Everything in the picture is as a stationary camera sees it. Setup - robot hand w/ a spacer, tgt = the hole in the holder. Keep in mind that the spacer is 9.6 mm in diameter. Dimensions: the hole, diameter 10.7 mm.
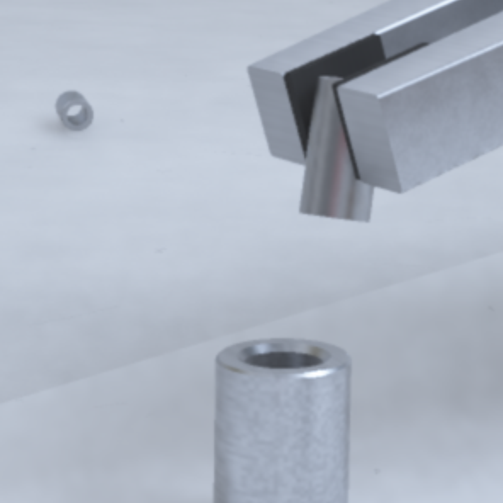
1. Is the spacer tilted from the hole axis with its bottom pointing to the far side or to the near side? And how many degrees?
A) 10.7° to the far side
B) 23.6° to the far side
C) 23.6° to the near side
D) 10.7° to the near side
D
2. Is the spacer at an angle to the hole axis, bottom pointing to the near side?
yes
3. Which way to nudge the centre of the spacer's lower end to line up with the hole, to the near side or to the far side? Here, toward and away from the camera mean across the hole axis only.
near side
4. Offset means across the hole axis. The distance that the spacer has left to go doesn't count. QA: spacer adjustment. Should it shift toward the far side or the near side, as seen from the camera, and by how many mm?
Near side, 4.5 mm
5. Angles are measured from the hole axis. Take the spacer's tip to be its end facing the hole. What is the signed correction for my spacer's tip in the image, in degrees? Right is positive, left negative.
6.7°
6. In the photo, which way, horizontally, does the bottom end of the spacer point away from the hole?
Left
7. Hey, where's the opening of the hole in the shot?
(283, 355)
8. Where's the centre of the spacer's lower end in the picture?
(334, 217)
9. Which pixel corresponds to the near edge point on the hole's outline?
(283, 366)
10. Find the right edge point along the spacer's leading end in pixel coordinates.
(369, 222)
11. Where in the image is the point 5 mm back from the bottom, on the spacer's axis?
(339, 180)
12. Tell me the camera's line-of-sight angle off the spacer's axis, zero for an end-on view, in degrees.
88.9°
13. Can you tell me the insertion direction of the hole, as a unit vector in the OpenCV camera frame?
[-0.03, 0.99, 0.13]
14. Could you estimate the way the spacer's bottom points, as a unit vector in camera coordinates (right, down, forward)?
[-0.13, 0.99, -0.06]
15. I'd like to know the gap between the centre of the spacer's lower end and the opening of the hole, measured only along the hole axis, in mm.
17.8 mm
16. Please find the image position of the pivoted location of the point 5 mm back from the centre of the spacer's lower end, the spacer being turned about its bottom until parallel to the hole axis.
(334, 180)
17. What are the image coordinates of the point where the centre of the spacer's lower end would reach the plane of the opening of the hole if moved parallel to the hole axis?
(331, 347)
